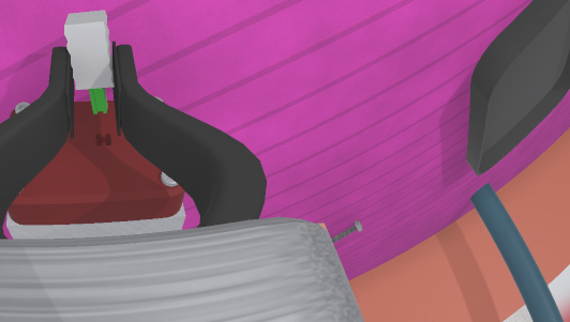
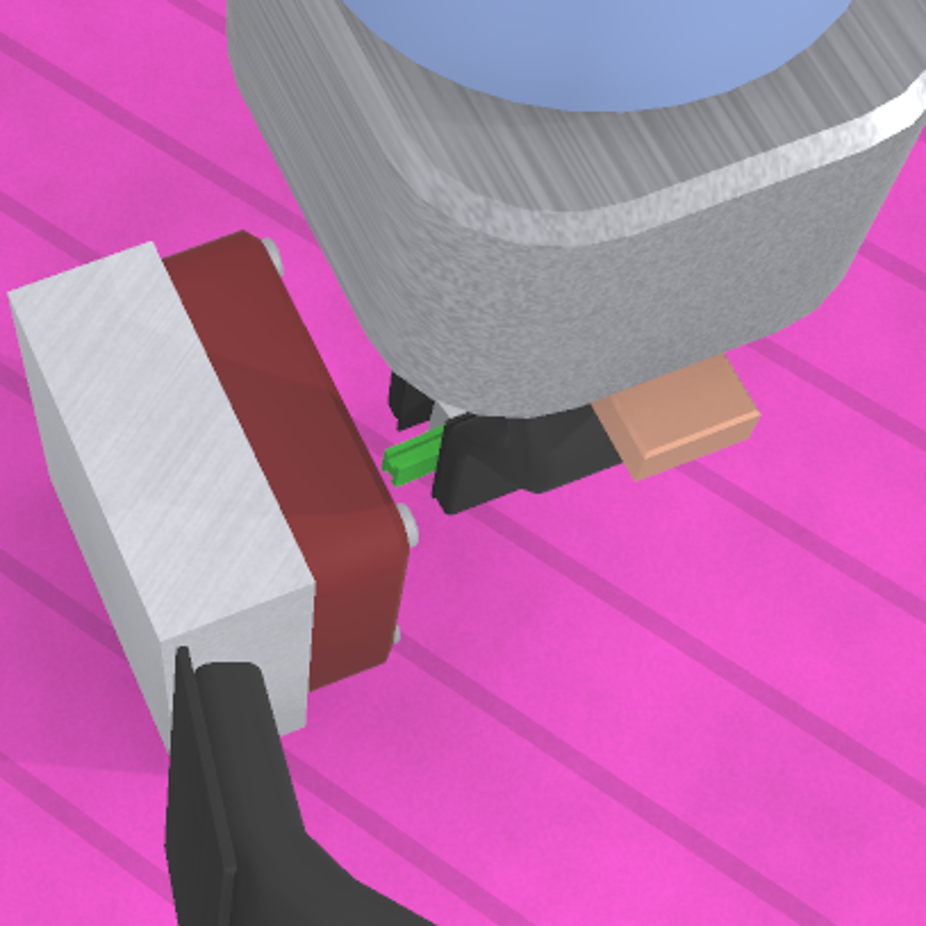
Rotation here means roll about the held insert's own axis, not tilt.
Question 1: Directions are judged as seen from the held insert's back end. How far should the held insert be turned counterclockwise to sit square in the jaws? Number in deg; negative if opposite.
5.5
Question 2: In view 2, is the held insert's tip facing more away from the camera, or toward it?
toward
